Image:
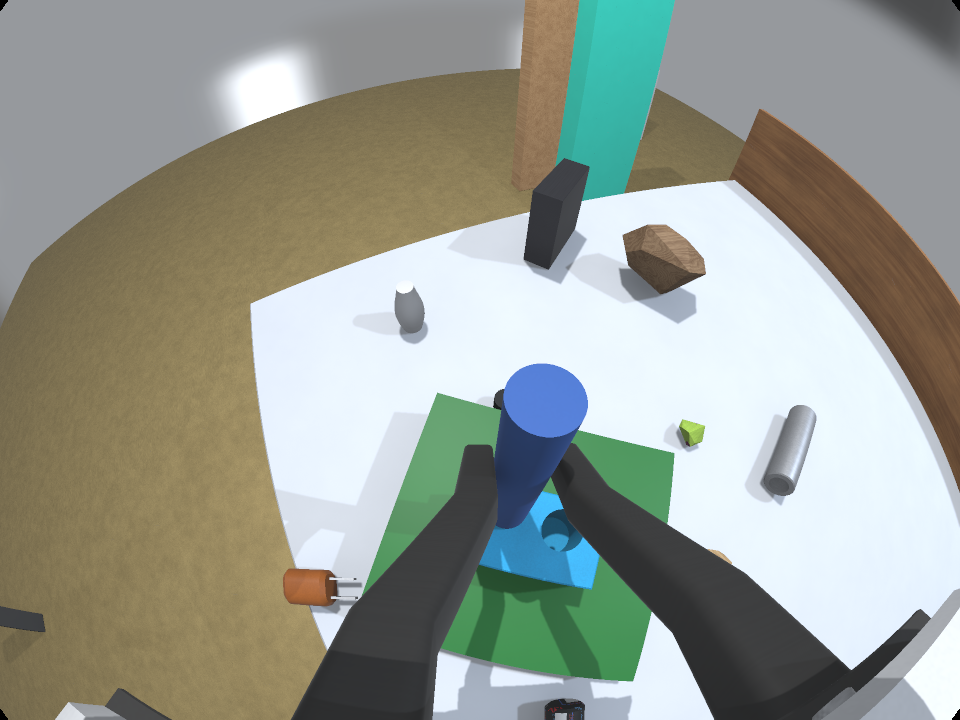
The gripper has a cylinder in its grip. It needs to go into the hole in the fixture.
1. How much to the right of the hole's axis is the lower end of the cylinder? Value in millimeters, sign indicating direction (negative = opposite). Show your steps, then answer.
Leading end at x=506, y=509, hole at x=562, y=530
Gap along the axis ≈ 1.9 mm
Pushed straight in, it lands at x=506, y=509
Its miss has a component of 55.6 px left
Scale that way ≈ 2.09 px/mm
Offset = 55.6 / 2.09 = 26.6 mm
So: -26.6
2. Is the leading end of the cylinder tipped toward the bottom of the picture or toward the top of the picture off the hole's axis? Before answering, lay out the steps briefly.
Leading end at x=506, y=509
50 mm back along its center line: x=519, y=475
If it were straight, that would be at x=519, y=487
The difference has a component of 12.2 px toward the top of the picture
At about 2.79 px/mm, that's 12.2 / 2.79 = 4.4 mm
Its rear end leans asin(4.4 / 50) = 5° that way, so its leading end points toward the bottom of the picture
So: down
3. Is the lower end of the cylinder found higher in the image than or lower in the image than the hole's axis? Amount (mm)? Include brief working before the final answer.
Leading end at x=506, y=509, hole at x=562, y=530
Gap along the axis ≈ 1.9 mm
Pushed straight in, it lands at x=506, y=509
Its miss has a component of 22.8 px toward the top of the picture
Scale that way ≈ 2.04 px/mm
Offset = 22.8 / 2.04 = 11.2 mm
So: higher, 11.2 mm
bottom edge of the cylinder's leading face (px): x=507, y=528
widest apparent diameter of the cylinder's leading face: 41 px
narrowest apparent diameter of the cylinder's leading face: 38 px
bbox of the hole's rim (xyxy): [541, 509, 583, 551]
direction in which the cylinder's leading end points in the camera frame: [-0.02, 0.60, 0.80]
